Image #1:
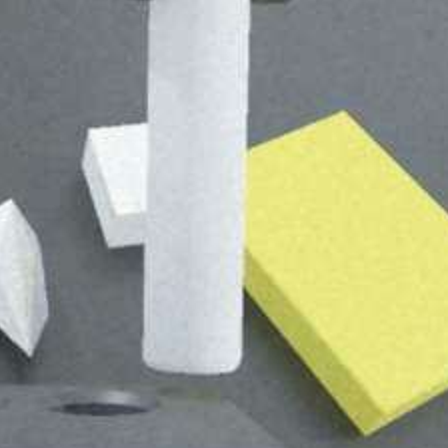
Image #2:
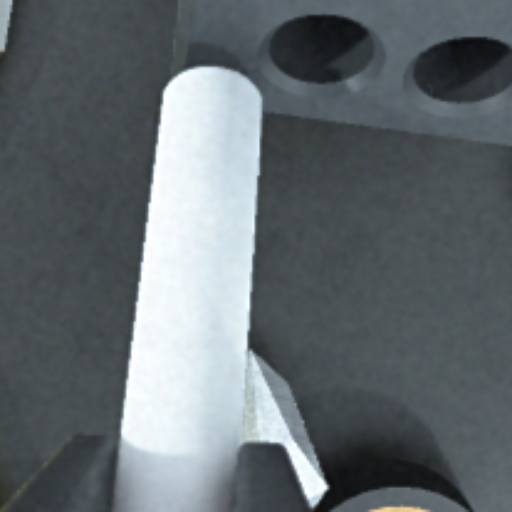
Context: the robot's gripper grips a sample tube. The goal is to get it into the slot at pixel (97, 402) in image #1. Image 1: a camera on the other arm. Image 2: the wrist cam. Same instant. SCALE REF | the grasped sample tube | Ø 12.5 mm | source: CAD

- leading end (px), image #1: x=191, y=366
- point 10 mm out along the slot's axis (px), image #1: x=98, y=322
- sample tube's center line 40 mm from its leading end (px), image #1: x=197, y=57
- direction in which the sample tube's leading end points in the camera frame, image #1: [-0.01, 1.00, 0.05]
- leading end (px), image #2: x=213, y=95
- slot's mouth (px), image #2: x=321, y=58
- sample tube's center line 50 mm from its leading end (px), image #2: x=177, y=480
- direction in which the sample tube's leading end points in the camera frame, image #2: [0.06, -0.84, 0.54]
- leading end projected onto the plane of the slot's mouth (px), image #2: x=215, y=73
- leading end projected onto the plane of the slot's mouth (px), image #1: x=190, y=393
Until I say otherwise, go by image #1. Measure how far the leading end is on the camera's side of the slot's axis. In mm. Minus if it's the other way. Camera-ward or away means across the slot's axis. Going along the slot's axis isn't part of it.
-7.4
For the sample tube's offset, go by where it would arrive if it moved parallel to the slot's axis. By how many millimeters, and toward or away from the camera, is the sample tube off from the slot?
7.4 mm away from the camera.
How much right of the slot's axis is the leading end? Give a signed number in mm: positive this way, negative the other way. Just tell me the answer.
+11.7
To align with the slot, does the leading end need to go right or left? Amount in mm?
left, 11.7 mm
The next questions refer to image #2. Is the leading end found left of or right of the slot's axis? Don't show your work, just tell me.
left
